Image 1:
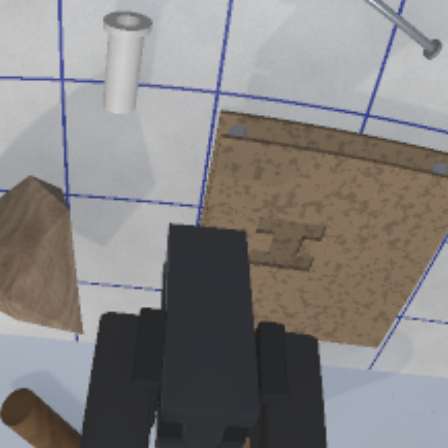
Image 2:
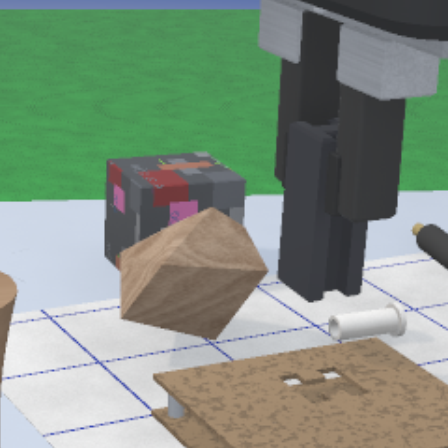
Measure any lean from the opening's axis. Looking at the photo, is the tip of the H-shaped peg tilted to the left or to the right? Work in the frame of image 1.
To the left.

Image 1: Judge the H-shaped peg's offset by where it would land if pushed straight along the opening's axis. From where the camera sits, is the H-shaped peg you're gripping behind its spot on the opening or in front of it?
In front

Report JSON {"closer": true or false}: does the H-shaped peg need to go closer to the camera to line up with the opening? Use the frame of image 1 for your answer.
{"closer": false}

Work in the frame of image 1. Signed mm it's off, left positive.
23.2 mm

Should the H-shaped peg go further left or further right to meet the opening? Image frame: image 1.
right

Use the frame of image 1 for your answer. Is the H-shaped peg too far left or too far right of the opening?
left
